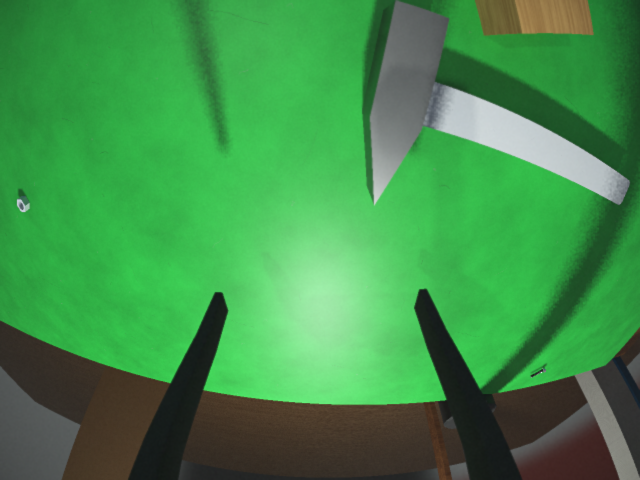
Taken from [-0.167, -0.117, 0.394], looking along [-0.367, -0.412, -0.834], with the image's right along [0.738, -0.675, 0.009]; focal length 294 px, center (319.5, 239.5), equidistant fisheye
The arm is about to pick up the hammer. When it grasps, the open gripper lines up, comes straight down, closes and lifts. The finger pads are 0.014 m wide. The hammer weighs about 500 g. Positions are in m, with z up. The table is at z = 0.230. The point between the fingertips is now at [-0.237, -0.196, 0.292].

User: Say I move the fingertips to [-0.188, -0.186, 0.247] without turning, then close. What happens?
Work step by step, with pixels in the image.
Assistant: Open fingertips: [283, 192] and [453, 192]
Their height above the table: 0.017 m
Way in: clear.
The fingers overlap it by 0.009 m from their tips.
Width at the pads: 0.006 m
Once gripped, the pads press on it about 15° from head-on.
Weight: about 500 g
Center of mass: [422, 95], 0.057 m horizontally from the middle of where it's gripped
That's more twist than the pads can resist.
Answer: It swings in the fingers, since they grip too far from its center of mass.

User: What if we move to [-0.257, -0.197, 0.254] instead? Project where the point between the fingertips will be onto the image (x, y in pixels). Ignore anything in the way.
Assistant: [297, 276]

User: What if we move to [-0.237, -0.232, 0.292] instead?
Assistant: [364, 335]

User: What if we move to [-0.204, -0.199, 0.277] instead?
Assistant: [374, 252]

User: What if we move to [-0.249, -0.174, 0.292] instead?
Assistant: [270, 290]

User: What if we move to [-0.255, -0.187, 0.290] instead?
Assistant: [283, 308]

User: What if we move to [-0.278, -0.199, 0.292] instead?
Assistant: [271, 338]

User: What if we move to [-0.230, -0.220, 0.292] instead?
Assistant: [360, 319]

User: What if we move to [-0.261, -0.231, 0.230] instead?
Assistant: [328, 283]
